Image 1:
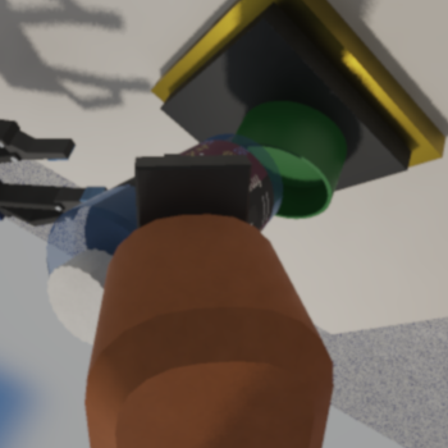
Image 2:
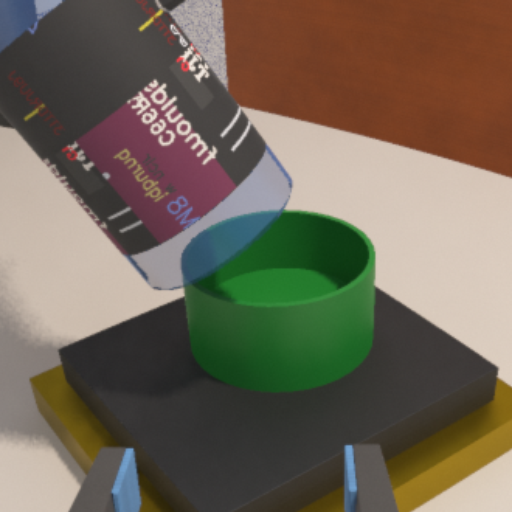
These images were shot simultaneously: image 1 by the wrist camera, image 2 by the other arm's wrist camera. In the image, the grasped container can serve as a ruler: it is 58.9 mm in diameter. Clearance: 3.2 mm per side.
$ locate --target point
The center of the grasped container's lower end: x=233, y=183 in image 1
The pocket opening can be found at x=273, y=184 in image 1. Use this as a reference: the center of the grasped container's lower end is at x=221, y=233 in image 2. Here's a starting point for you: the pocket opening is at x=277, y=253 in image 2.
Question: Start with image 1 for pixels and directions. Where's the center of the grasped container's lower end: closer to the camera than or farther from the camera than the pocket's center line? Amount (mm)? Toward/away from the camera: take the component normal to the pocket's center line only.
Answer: 9.3 mm closer

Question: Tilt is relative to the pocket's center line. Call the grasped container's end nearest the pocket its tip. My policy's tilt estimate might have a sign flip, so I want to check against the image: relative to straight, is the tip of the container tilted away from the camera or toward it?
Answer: The tip is tilted away from the camera.

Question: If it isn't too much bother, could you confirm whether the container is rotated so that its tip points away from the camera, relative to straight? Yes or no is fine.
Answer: Yes

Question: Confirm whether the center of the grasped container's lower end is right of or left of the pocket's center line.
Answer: Left

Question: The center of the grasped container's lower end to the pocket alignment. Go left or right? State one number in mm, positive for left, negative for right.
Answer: -21.5

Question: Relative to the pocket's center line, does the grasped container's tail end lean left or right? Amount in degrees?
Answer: 11 degrees left

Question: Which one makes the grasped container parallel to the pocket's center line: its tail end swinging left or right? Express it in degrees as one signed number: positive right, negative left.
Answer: 11
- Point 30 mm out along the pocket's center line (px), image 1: x=256, y=224
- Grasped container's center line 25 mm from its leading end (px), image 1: x=214, y=198
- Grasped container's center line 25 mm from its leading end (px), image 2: x=176, y=176
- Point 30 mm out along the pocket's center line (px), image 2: x=274, y=177
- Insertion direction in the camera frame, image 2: [0.03, 0.73, 0.68]
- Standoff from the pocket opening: 17.2 mm
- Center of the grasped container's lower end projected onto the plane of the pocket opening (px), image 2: x=225, y=277
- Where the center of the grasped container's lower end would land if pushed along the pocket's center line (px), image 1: x=244, y=161
